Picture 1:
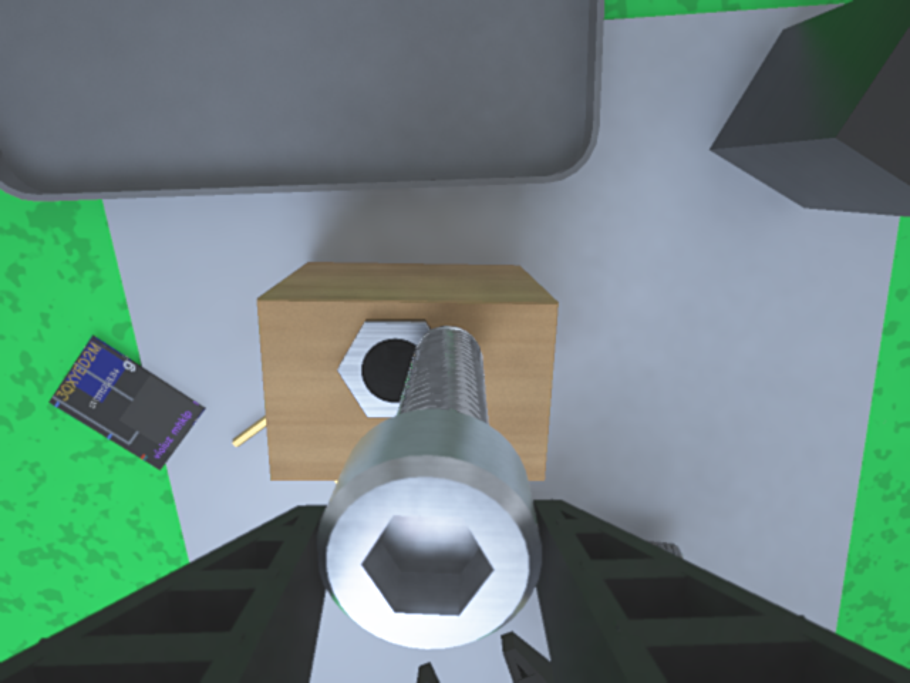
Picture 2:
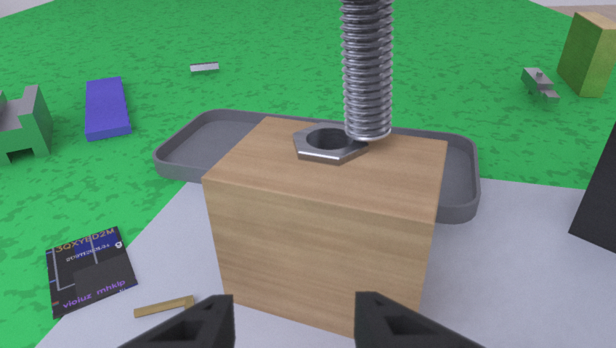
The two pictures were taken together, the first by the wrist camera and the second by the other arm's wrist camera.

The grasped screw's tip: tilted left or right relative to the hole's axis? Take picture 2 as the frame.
Right

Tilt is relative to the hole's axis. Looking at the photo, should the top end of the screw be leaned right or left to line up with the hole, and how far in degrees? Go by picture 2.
Right, 3.8°

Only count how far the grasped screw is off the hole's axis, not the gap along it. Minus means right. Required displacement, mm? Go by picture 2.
16.2 mm

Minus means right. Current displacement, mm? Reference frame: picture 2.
-16.2 mm
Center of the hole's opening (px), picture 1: (395, 371)
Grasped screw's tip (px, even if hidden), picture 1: (448, 357)
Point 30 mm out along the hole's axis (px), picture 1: (389, 413)
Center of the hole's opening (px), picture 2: (329, 138)
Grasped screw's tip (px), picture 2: (367, 131)
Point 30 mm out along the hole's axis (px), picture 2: (329, 70)
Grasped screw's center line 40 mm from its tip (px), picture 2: (366, 34)
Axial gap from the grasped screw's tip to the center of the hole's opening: 0.0030 m
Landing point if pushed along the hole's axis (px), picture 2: (367, 137)
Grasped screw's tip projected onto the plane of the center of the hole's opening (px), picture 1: (448, 354)

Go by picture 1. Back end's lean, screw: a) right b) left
b
